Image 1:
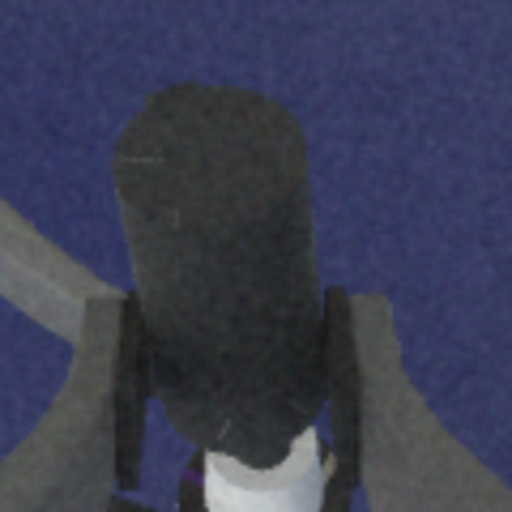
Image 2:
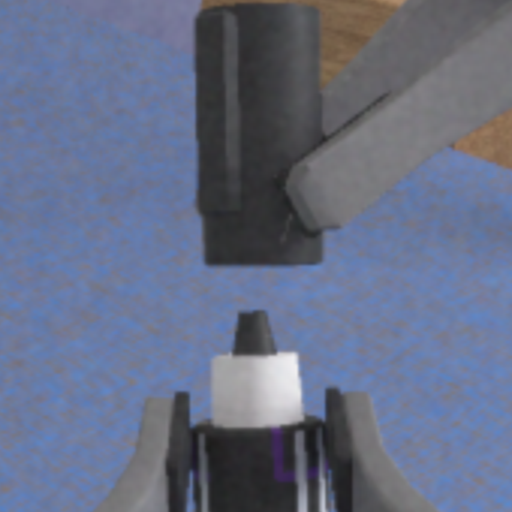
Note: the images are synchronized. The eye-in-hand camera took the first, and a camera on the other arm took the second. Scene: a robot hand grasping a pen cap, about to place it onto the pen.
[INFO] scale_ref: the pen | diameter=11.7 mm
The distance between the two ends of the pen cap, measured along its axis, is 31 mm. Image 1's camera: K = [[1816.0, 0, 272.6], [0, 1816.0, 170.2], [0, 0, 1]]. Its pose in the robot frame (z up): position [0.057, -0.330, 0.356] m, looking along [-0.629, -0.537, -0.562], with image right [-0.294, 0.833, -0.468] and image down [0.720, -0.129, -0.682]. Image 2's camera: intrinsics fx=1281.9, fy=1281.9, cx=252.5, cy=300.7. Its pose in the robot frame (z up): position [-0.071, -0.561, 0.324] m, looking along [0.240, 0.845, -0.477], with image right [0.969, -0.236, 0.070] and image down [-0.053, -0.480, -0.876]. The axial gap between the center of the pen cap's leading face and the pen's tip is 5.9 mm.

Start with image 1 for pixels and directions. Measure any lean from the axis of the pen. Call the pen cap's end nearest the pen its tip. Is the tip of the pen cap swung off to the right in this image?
Yes.
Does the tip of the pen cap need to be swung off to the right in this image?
No.
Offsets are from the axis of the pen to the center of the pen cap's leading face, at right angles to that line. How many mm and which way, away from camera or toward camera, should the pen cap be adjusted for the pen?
1.2 mm away from the camera.
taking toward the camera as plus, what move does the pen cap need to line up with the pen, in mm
-1.2 mm
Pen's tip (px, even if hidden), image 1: (260, 411)
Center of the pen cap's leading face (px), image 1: (244, 386)
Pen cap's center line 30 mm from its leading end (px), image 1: (210, 166)
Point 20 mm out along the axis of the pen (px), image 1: (253, 278)
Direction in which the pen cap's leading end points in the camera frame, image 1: [0.08, 0.66, 0.75]
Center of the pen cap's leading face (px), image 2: (263, 264)
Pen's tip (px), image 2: (252, 311)
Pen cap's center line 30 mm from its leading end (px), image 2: (259, 22)
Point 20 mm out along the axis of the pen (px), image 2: (244, 152)
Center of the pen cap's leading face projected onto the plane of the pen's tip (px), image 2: (265, 310)
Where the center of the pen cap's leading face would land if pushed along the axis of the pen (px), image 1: (246, 422)
